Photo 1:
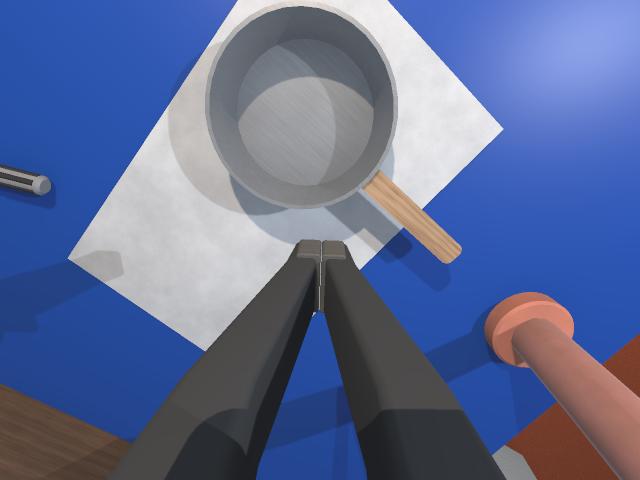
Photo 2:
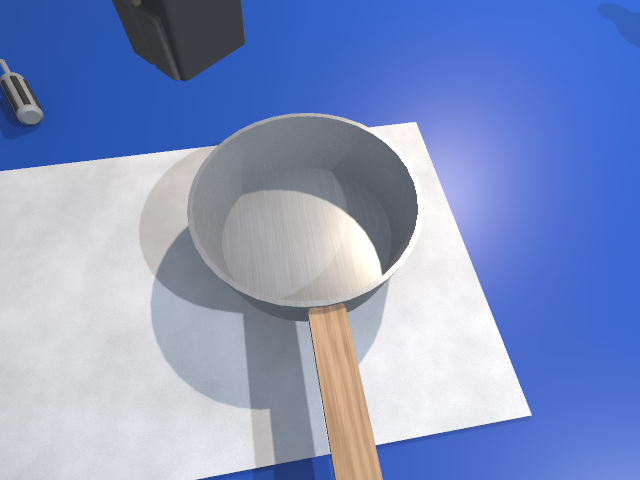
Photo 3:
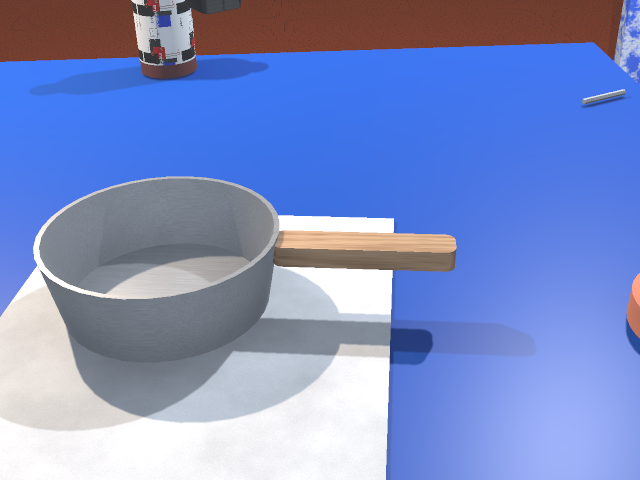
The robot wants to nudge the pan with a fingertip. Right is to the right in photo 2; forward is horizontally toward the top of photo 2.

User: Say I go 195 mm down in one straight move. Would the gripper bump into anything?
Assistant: Yes
